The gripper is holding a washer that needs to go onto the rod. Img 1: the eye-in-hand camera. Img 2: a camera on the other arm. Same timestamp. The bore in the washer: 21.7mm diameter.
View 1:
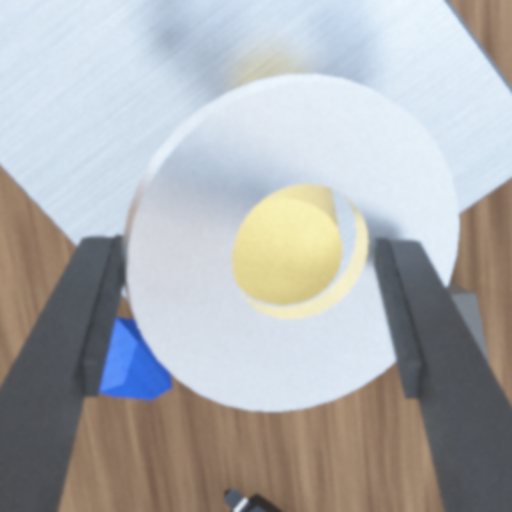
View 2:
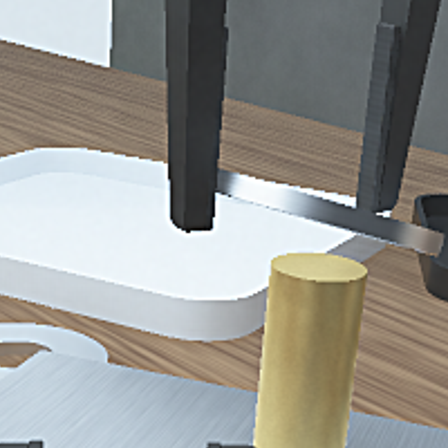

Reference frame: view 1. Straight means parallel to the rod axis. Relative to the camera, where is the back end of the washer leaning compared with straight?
Toward the camera

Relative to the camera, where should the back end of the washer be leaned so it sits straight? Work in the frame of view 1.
Away from the camera

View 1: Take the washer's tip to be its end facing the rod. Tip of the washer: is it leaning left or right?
Left.

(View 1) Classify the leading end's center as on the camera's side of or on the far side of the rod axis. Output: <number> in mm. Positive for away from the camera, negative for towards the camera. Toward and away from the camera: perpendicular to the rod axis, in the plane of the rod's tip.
-5.7

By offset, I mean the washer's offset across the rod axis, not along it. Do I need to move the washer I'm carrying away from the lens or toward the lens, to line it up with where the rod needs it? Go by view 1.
I need to move it away from the lens.
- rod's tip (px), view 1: (283, 253)
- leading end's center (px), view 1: (291, 242)
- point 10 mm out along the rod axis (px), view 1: (285, 281)
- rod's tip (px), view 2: (318, 266)
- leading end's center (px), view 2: (308, 218)
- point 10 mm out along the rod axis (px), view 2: (324, 217)
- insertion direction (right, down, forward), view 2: [-0.06, 0.93, 0.37]
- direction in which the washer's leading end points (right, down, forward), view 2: [-0.28, 0.95, 0.15]
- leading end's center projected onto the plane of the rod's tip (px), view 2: (304, 257)
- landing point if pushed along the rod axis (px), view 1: (289, 220)

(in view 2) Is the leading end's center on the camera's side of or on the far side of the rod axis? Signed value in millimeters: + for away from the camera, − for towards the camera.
+5.0

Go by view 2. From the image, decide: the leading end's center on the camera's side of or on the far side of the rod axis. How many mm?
far side, 5.0 mm
